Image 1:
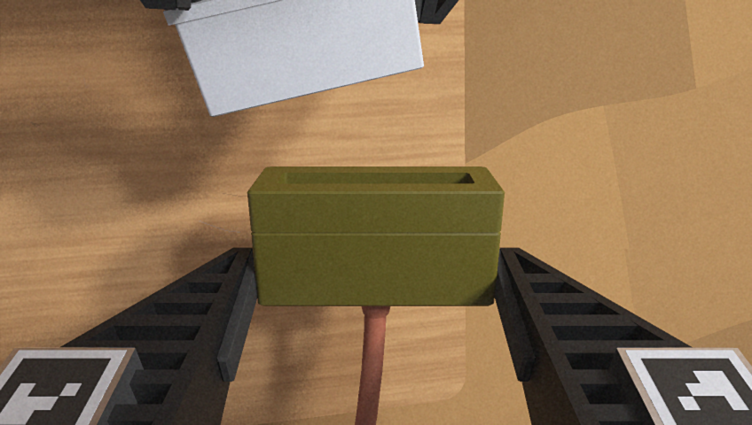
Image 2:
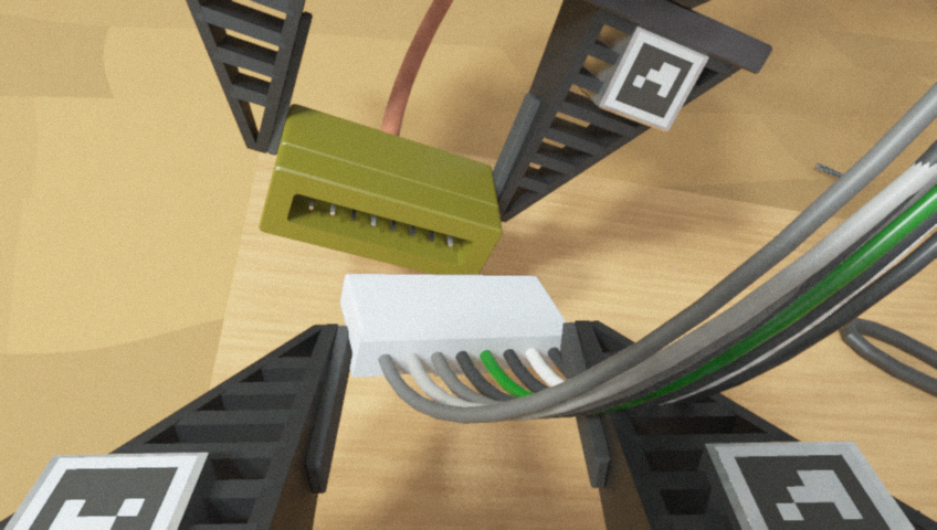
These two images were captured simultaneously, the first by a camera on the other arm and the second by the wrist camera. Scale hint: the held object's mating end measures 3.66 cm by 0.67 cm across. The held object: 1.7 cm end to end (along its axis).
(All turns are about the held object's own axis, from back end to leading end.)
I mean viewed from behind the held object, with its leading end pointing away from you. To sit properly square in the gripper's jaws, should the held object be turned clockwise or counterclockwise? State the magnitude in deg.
Counterclockwise, 15°
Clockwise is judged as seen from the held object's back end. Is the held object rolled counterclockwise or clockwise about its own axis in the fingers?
Clockwise
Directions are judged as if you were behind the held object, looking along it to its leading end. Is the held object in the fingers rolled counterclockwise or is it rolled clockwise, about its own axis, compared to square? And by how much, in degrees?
Clockwise, 15°
